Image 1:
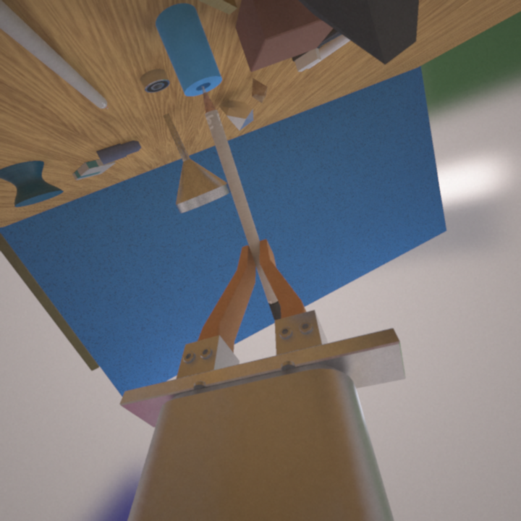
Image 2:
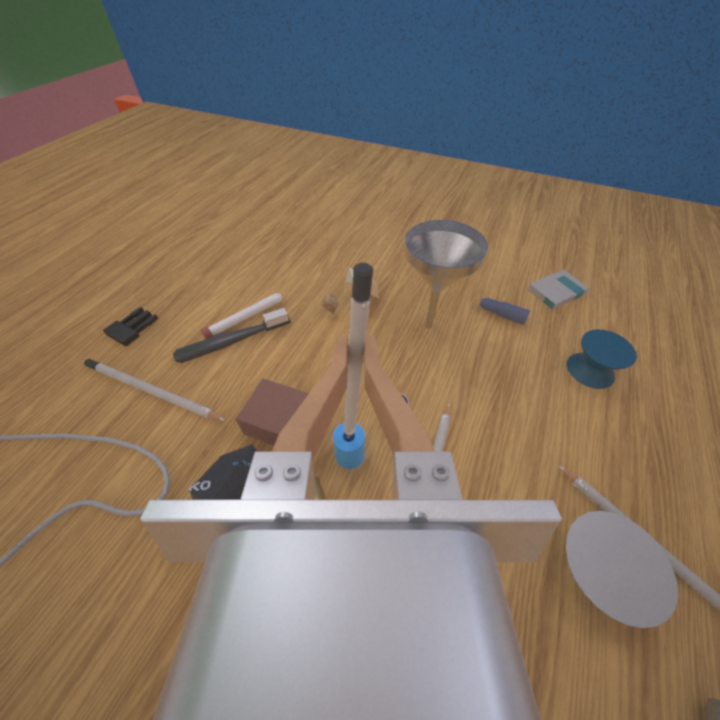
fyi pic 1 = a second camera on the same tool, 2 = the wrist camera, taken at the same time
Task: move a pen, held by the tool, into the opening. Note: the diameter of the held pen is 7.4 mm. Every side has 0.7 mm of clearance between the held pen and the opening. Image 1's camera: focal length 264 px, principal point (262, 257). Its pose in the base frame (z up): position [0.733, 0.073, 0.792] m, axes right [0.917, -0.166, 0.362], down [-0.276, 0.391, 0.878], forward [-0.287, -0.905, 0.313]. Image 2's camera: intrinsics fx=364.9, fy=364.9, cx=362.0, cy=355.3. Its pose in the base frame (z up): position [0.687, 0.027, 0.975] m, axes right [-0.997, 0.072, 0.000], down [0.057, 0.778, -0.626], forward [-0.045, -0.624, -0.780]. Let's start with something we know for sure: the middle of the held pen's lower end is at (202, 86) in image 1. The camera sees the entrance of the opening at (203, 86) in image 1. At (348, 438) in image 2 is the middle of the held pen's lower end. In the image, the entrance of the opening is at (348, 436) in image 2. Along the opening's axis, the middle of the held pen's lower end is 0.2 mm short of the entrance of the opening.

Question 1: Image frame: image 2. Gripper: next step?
Swing the pen's rear end 4° left and 2° farther from the camera, pivoting on its leading end. Shift the pen 2 mm farther from the camera. Then push it straight in.

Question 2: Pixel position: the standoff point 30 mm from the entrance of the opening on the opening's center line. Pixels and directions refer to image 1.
(225, 142)

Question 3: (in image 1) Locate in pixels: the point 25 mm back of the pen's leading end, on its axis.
(218, 134)

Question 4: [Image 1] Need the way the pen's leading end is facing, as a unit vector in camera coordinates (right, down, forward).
[-0.30, -0.91, -0.29]

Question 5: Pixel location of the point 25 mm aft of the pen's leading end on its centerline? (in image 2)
(350, 421)

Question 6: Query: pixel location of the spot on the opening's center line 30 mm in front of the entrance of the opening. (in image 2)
(347, 414)

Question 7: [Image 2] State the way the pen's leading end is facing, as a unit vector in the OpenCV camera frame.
[-0.07, 0.59, 0.80]

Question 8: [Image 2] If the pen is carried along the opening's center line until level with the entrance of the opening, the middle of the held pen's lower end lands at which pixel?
(348, 438)

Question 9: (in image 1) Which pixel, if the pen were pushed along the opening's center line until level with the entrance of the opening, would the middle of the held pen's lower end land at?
(202, 86)
